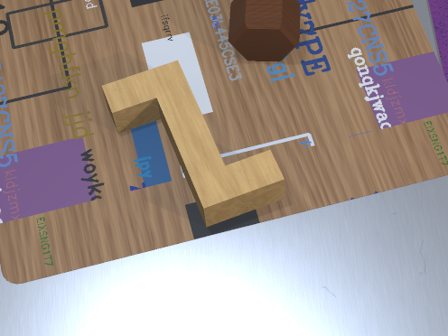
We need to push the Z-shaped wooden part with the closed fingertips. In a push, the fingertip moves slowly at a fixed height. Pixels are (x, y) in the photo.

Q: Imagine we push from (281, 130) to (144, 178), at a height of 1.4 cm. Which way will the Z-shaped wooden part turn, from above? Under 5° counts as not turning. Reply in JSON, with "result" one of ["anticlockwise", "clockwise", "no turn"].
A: {"result": "clockwise"}
